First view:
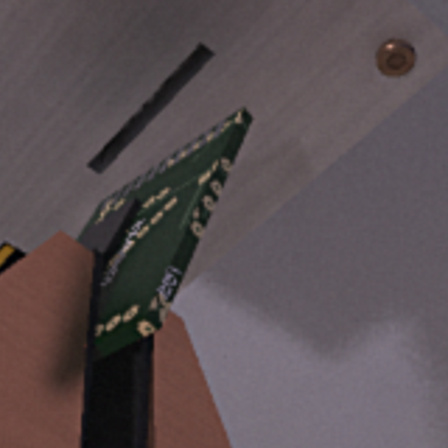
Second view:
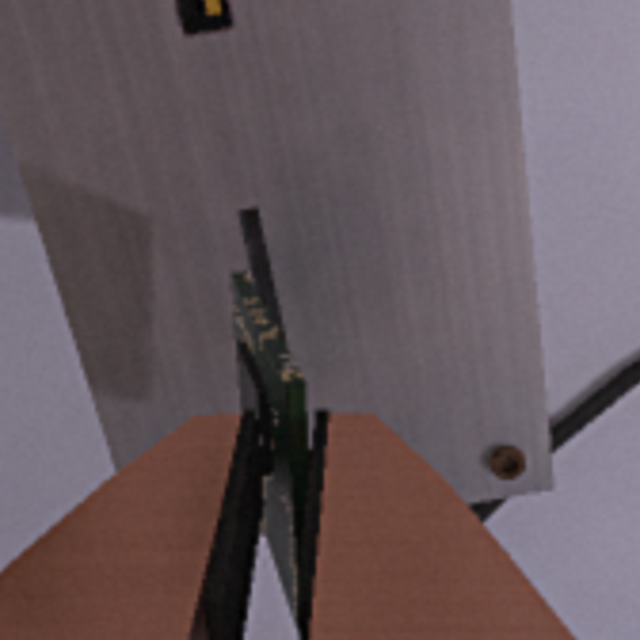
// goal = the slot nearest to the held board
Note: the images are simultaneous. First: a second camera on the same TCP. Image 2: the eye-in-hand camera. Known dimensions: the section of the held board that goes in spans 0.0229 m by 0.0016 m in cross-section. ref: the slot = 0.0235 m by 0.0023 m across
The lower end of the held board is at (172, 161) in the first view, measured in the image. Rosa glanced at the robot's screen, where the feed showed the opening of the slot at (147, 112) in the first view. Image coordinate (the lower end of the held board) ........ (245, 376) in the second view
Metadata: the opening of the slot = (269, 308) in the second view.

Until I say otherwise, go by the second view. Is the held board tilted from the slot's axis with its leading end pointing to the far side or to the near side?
Far side
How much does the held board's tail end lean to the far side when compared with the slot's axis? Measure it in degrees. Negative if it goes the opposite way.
-8.3
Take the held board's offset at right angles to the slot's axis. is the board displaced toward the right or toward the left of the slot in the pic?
toward the left
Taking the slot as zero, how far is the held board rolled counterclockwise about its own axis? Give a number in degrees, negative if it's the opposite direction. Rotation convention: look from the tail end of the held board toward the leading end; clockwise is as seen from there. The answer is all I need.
-8.3
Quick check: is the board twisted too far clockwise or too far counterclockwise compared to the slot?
clockwise
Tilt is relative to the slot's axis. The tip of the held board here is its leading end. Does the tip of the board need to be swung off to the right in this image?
Yes.
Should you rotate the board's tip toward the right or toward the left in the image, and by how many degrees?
Toward the right, 10.0°
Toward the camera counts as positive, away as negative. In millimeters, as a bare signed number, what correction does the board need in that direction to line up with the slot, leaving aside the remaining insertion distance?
3.4
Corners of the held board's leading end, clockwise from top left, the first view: (101, 200), (244, 105), (253, 117), (110, 210)
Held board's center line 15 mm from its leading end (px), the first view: (129, 239)
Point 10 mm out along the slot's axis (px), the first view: (139, 160)
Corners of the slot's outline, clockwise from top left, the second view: (237, 210), (257, 207), (298, 397), (279, 400)
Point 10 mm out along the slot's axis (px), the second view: (266, 346)
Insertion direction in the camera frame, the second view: [-0.07, -0.49, 0.87]
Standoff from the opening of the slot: 10.7 mm
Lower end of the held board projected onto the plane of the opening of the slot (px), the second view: (250, 334)
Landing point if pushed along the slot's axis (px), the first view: (178, 111)
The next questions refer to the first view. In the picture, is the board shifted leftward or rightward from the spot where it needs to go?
It's shifted rightward.
